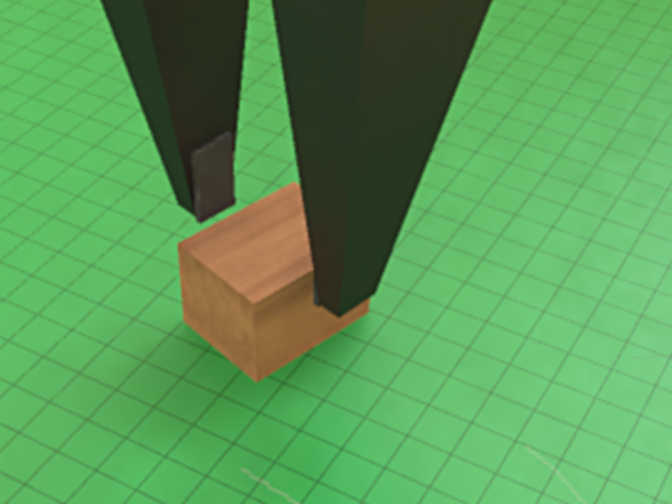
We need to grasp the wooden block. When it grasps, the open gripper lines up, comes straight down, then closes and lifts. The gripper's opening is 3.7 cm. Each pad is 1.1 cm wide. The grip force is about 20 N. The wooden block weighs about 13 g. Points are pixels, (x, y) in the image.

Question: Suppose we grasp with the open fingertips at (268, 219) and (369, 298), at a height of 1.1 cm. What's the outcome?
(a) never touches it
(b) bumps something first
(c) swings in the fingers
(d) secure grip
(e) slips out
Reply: d
